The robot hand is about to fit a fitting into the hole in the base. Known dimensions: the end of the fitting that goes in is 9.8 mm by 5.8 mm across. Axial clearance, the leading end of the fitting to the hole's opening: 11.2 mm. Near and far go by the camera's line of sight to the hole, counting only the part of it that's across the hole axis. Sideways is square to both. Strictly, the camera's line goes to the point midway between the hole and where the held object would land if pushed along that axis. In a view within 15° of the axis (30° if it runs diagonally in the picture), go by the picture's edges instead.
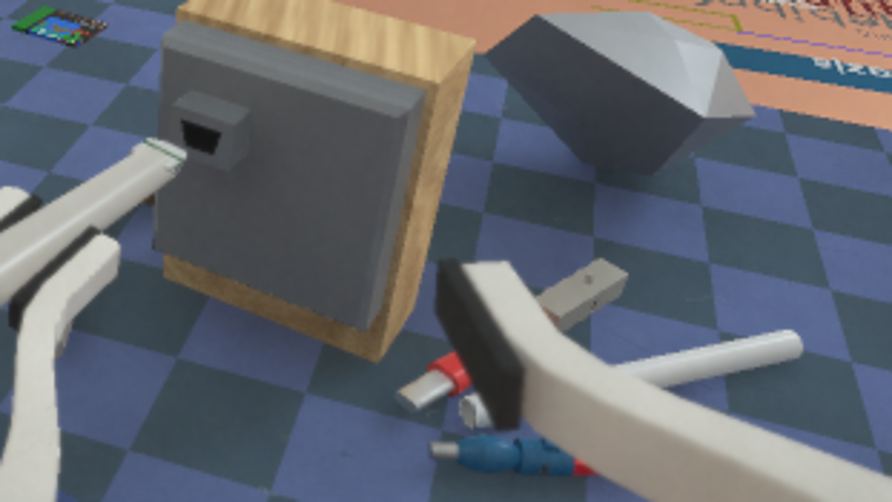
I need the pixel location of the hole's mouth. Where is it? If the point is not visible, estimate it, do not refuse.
(200, 138)
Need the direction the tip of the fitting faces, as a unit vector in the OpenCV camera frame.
[0.48, -0.39, 0.79]
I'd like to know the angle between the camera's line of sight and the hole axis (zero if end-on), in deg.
40°
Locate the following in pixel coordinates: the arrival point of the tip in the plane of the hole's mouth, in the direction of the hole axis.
(199, 131)
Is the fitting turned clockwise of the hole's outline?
Yes.
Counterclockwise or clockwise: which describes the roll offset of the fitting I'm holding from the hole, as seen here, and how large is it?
Clockwise, 8°.
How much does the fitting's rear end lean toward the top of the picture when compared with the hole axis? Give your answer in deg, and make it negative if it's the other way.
3
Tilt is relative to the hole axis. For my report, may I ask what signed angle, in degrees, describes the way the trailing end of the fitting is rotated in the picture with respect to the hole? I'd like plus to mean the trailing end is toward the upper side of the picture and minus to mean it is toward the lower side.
+3°
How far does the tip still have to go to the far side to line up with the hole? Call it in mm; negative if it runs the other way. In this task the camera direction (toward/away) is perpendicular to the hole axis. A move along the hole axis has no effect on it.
1.1
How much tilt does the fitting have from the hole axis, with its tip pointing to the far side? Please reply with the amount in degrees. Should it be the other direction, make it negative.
5
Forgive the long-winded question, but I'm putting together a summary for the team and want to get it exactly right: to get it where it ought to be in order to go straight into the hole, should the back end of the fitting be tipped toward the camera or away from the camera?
Away
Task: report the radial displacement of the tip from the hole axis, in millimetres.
1.7 mm
